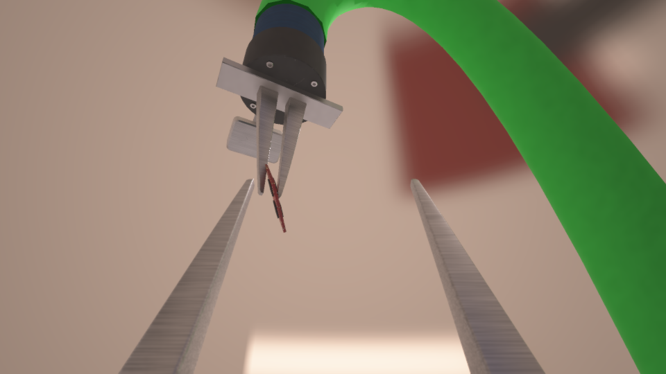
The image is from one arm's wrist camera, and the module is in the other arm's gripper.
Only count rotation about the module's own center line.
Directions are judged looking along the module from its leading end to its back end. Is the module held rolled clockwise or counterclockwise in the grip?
counterclockwise
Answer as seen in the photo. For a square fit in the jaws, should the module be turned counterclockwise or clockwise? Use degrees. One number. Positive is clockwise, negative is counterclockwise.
31
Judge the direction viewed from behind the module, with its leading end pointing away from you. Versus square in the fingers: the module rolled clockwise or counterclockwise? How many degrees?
clockwise, 31°
